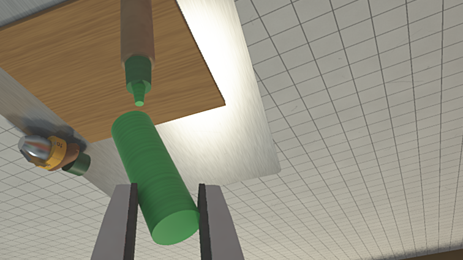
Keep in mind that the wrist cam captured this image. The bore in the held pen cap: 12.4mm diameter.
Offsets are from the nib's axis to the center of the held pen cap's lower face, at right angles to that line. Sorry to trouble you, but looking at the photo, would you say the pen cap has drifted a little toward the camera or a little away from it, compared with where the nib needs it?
toward
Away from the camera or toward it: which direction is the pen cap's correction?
Away from the camera.
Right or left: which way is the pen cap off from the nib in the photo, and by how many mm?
Left, 3.4 mm
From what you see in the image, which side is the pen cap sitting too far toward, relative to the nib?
The left
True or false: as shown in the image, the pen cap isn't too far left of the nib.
False
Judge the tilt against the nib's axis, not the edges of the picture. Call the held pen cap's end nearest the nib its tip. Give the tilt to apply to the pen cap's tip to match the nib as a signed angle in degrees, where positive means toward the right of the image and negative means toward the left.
+16°
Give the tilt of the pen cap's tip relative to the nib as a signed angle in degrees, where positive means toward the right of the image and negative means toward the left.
-16°
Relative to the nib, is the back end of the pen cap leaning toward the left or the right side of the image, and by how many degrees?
Toward the right side, 16 degrees
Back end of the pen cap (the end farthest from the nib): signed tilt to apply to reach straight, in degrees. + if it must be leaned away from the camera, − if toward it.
17°
